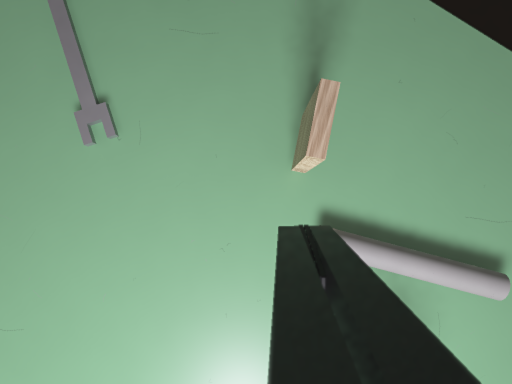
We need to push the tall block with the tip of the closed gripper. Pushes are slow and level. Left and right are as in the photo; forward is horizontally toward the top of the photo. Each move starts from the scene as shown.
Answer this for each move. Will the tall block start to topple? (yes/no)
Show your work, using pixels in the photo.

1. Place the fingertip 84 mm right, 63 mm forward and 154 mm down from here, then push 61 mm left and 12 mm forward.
Center of mass: [311, 133]
Path: [389, 135] to [306, 118]
The push is 104 mm up, and the edge of the base is 7 mm past the center of mass.
Tipping takes table friction over about 0.1, and most tables have more.
Answer: yes

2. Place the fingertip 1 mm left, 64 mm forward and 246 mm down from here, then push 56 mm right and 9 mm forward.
Center of mass: [311, 133]
Path: [270, 151] to [327, 142]
The push is 12 mm up, and the edge of the base is 8 mm past the center of mass.
Tipping takes table friction over about 0.7, and most tables have less.
Answer: no
